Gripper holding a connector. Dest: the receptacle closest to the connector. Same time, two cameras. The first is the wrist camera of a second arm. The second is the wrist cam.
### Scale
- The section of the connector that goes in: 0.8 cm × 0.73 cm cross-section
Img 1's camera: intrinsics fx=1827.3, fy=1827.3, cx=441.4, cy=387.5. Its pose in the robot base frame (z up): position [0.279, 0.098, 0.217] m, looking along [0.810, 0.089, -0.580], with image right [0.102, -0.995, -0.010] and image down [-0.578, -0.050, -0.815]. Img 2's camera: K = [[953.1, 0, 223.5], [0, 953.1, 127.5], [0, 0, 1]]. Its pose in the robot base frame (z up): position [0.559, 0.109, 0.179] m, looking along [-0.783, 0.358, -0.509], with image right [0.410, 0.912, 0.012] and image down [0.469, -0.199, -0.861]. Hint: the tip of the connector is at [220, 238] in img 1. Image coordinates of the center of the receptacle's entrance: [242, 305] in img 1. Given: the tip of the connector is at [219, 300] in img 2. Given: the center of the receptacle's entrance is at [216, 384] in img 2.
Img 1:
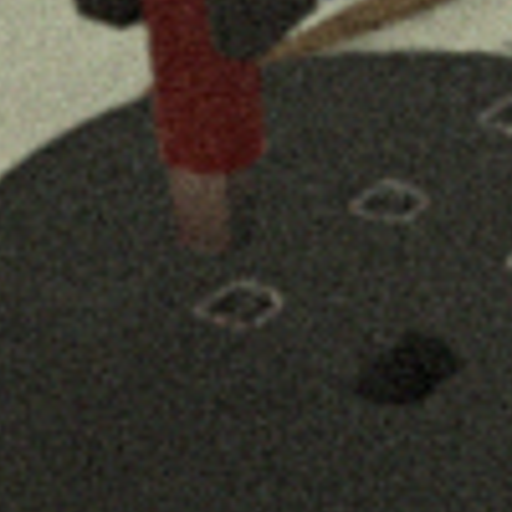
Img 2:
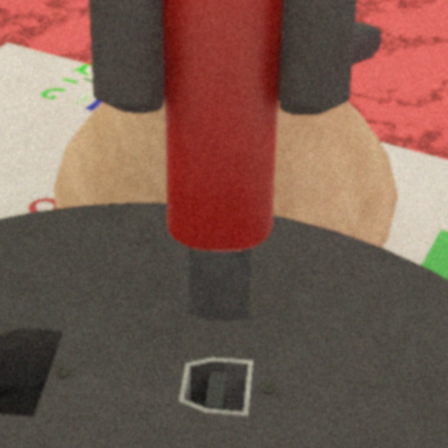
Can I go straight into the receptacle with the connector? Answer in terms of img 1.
No. Roll the connector 5 degrees clockwise, as seen from its top. Shift the connector 2.0 mm right and 2.2 mm to the far side. Then slide it straight in.
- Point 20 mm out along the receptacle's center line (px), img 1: [230, 170]
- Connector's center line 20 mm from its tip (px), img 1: [207, 95]
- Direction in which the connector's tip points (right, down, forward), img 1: [0.01, 0.81, 0.58]
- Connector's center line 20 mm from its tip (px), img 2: [220, 167]
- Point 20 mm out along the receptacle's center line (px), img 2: [217, 263]
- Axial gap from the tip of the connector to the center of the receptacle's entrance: 11.6 mm
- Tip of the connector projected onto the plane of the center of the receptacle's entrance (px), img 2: [218, 368]
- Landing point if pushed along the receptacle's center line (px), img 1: [227, 315]
